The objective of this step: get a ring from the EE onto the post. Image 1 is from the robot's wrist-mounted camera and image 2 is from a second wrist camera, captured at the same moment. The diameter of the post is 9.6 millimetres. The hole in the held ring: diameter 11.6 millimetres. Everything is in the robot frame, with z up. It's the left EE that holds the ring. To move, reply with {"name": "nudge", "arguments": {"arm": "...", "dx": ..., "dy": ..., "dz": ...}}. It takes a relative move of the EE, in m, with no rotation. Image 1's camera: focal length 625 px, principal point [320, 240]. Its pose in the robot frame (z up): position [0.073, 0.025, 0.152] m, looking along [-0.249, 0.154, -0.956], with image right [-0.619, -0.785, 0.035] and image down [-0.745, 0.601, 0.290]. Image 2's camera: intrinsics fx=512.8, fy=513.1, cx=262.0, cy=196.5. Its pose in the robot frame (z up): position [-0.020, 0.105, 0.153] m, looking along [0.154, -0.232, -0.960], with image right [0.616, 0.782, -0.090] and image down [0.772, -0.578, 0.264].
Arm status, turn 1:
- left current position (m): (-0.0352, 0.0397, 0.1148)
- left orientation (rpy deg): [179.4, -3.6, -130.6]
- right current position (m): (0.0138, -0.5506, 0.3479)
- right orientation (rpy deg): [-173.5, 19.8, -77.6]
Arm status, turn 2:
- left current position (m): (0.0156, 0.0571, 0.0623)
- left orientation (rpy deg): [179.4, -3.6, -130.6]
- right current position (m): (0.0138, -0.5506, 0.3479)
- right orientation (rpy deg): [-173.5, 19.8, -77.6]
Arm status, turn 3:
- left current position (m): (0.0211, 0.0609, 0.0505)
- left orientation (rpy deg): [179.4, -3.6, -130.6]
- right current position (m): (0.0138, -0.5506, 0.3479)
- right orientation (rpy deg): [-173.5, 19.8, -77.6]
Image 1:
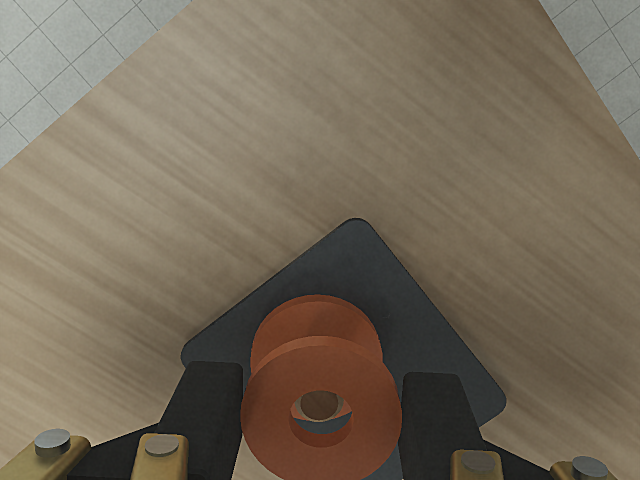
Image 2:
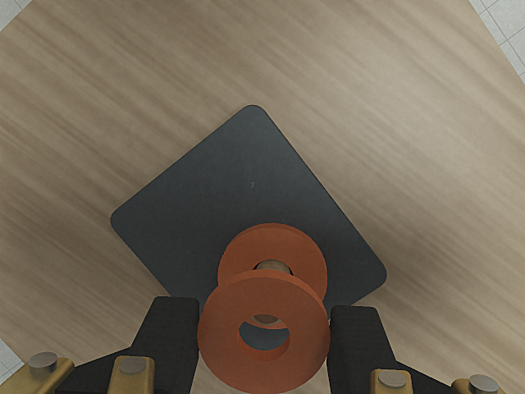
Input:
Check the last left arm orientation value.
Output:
[179.4, -3.6, -130.6]
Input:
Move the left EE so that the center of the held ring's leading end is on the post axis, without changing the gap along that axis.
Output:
{"name": "nudge", "arguments": {"arm": "left", "dx": -0.0015, "dy": 0.0015, "dz": 0.0000}}
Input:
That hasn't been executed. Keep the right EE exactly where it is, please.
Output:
{"name": "nudge", "arguments": {"arm": "right", "dx": 0.0000, "dy": 0.0000, "dz": 0.0000}}
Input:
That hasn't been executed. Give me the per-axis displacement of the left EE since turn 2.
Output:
(0.0055, 0.0038, -0.0118)
